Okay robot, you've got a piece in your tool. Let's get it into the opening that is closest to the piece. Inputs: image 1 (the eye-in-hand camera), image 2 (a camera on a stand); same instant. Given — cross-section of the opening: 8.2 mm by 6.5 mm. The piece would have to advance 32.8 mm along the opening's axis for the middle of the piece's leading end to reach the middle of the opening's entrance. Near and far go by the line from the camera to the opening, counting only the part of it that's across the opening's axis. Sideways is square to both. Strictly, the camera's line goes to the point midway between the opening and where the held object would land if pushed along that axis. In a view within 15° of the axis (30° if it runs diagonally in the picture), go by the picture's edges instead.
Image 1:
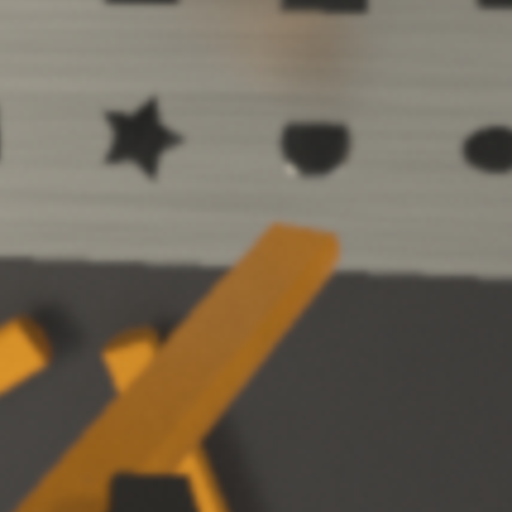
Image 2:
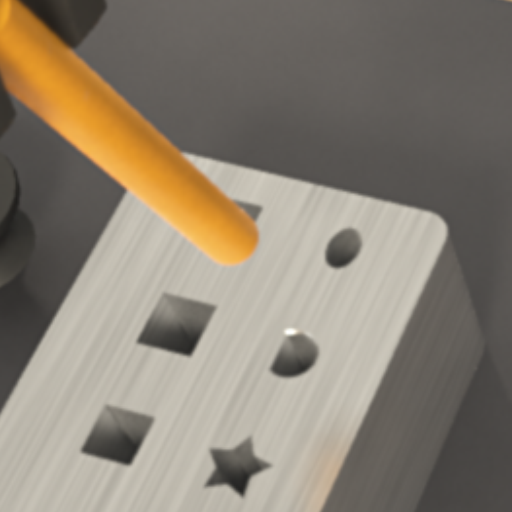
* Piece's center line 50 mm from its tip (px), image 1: [114, 472]
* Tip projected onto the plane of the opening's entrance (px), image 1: [315, 143]
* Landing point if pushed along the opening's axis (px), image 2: [291, 354]
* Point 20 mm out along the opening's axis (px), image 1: [308, 204]
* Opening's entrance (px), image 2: [291, 353]
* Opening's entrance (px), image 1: [315, 144]
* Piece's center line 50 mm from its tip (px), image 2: [77, 103]
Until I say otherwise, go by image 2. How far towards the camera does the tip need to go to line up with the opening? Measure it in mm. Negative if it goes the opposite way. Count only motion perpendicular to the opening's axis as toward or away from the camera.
0.0
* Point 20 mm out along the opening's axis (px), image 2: [256, 286]
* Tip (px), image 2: [231, 238]
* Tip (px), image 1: [302, 247]
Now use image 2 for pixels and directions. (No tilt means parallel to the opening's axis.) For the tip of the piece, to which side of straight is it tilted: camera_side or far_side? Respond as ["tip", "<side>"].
["tip", "far_side"]
